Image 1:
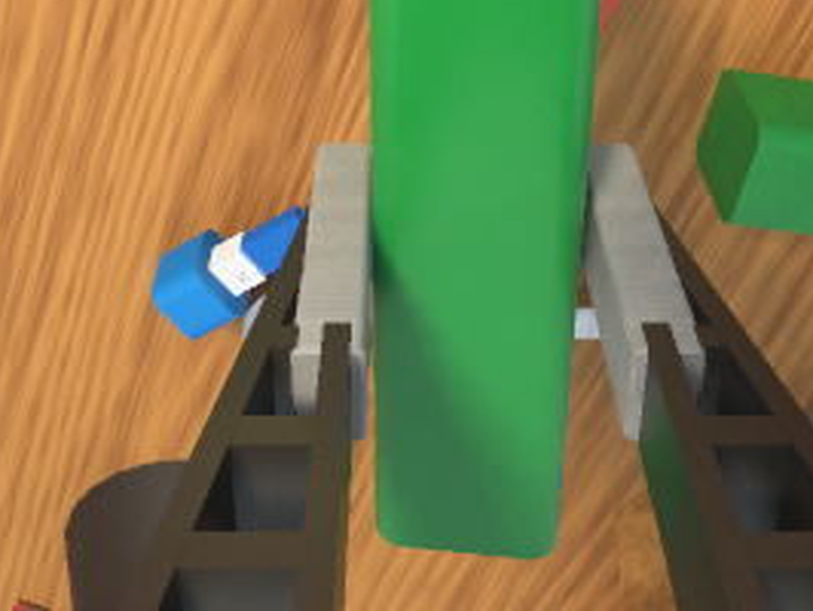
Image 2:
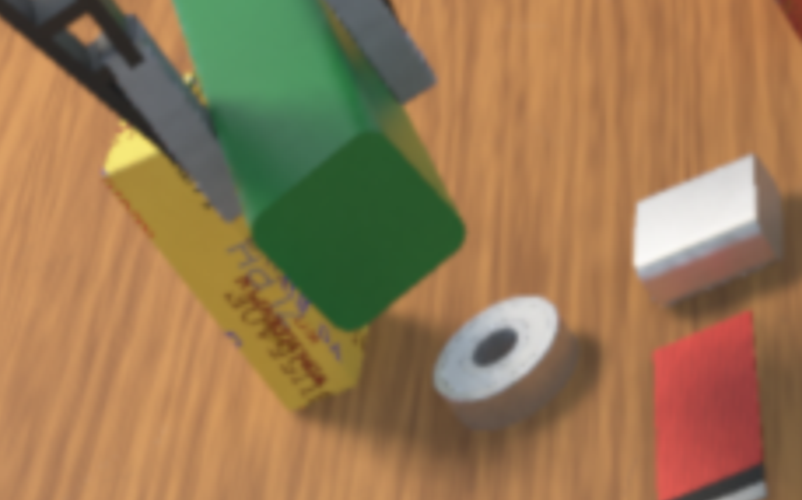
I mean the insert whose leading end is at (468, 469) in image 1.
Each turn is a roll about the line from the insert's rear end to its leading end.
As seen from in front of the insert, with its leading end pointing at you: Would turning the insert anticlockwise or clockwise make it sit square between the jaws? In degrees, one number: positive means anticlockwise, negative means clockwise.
-6
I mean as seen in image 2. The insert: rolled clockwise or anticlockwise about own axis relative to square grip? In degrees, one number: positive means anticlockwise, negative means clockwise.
6
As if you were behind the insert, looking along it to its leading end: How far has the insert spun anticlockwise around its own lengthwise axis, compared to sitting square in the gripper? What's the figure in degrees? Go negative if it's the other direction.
-6
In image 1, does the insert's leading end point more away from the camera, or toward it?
away
